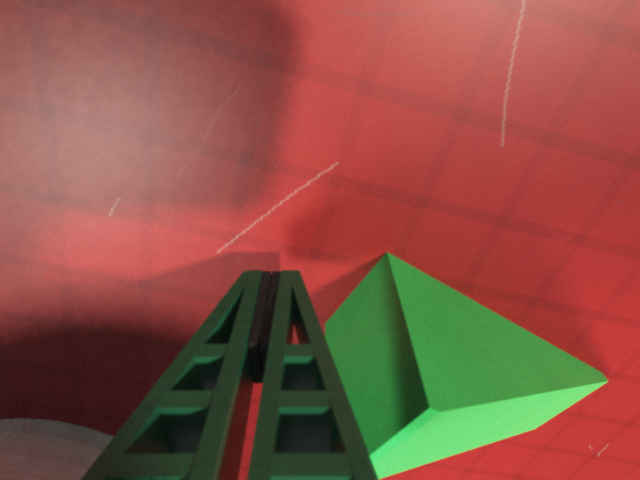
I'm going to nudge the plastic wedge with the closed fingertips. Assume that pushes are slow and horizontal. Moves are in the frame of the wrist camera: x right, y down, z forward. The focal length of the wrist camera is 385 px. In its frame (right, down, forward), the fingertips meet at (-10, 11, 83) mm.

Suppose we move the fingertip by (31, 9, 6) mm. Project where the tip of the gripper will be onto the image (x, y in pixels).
(412, 324)

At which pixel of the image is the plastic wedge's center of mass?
(454, 376)

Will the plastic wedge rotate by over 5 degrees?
Yes.
